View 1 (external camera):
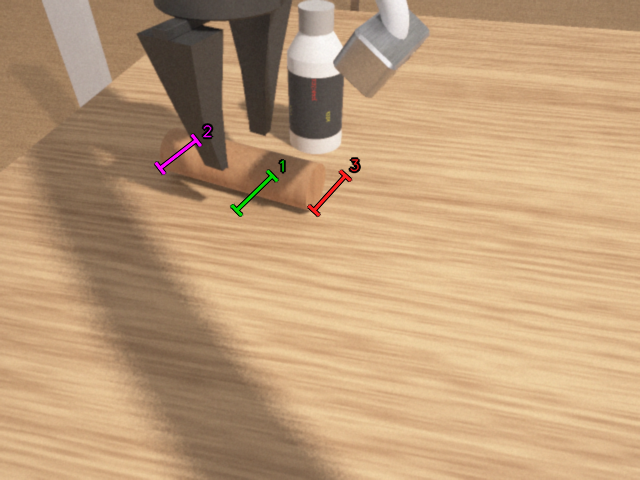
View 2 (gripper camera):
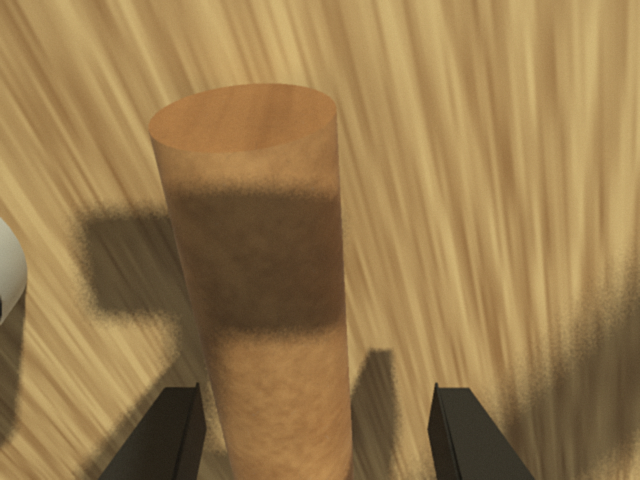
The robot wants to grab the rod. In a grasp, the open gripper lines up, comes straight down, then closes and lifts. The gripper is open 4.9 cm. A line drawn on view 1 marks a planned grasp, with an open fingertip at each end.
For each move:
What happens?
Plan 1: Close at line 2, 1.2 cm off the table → It's held firmly, and lifts cleanly.
